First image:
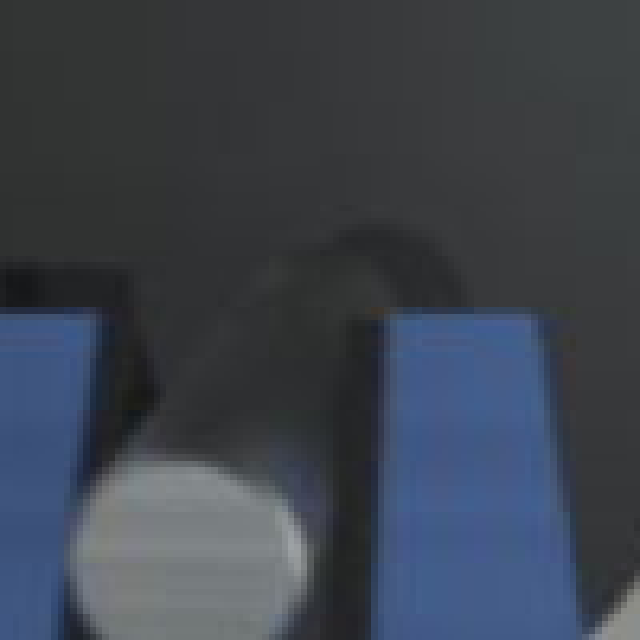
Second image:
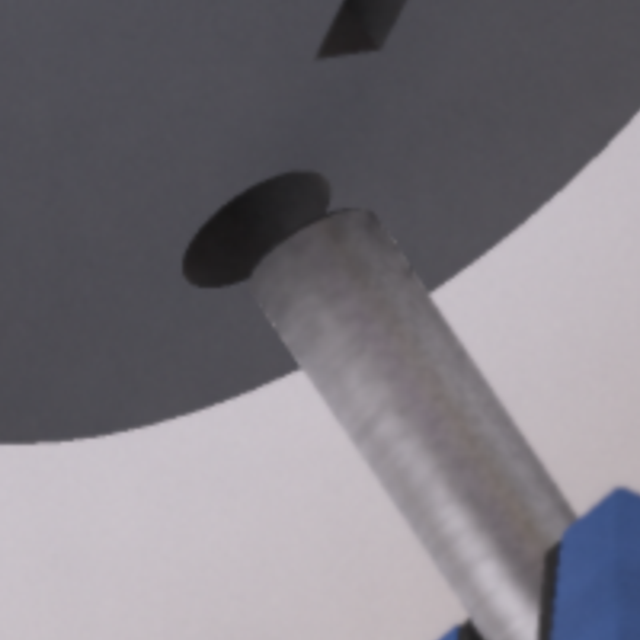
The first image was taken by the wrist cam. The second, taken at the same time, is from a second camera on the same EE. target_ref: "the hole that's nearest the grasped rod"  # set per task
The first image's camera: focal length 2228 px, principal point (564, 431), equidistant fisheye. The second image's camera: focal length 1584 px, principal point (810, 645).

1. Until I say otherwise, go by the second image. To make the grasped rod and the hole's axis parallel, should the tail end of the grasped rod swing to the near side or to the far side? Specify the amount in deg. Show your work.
Tip at (309, 247)
20 mm back along its center line: (514, 551)
If it were straight, that would be at (533, 532)
The difference has a component of 5.2 px to the far side
At about 3.69 px/mm, that's 5.2 / 3.69 = 1.4 mm
Its tail end leans asin(1.4 / 20) = 4° that way, so its tip points to the near side
Answer: near side, 4°

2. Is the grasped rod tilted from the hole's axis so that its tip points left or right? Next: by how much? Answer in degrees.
right, 4°

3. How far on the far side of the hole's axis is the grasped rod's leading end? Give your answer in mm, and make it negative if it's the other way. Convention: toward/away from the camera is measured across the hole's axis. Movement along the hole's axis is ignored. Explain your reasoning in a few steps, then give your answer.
The second image: tip at (309, 247), hole at (258, 230)
The first image: tip at (323, 323), hole at (380, 315)
Let g be the gap along the axis, d the offset away from the second image's camera, and s the offset to the right in the second image
s ≈ 1.6 mm
In the second image it looks 2.2 mm out along the axis: 0.91 g + 0.42 d = 2.2
In the first image it looks 2.4 mm out along the axis: 0.25 g - 0.97 d - 0.03 s = 2.4
Solving: g = 3.2 mm, d = -1.7 mm
Answer: -1.7
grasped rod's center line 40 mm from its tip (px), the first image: (199, 540)
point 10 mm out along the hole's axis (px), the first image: (342, 350)
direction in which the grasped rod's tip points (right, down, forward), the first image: [0.00, -0.23, 0.97]
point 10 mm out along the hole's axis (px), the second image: (367, 369)
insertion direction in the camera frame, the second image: [-0.62, -0.78, 0.04]
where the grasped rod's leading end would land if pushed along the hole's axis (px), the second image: (274, 202)
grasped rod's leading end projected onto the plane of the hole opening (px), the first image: (336, 312)

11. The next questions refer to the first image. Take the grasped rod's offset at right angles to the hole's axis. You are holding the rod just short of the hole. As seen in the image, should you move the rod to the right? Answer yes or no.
Yes

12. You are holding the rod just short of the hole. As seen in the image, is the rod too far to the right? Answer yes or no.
No

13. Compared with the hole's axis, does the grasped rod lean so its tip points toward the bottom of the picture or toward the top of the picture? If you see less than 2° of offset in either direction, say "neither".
neither

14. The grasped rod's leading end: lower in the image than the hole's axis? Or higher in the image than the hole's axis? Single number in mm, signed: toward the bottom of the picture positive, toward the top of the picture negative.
-0.1
